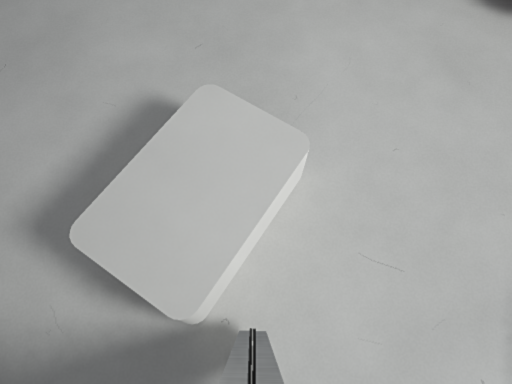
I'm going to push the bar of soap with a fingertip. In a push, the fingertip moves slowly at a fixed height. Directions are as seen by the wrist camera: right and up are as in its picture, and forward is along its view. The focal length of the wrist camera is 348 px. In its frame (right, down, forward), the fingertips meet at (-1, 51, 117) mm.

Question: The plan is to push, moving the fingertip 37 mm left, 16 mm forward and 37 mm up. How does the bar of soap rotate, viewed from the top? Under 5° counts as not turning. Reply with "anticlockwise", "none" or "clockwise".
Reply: clockwise

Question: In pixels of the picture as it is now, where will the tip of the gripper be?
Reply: (157, 227)

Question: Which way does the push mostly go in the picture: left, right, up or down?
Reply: up

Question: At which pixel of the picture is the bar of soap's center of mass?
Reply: (201, 197)
